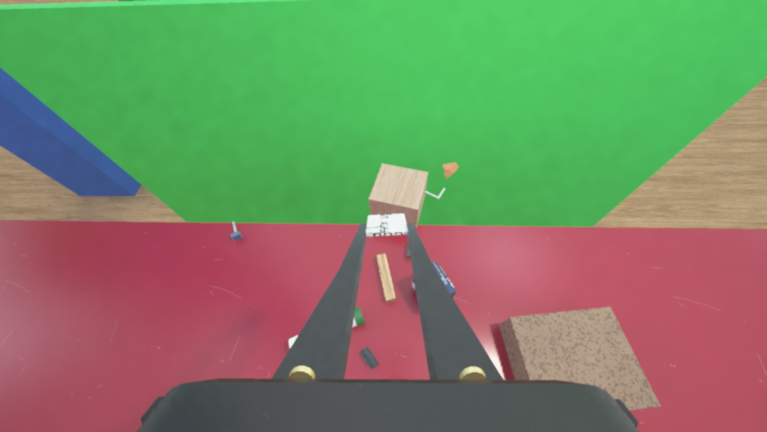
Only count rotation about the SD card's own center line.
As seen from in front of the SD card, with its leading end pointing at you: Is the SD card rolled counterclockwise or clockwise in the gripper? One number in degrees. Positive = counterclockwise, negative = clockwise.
-3

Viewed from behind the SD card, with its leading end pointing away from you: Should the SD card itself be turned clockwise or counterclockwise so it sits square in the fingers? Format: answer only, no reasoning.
Clockwise

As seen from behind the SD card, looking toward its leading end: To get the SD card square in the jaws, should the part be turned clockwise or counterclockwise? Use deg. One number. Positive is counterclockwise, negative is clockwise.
-3

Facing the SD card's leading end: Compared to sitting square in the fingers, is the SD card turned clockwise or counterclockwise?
Clockwise
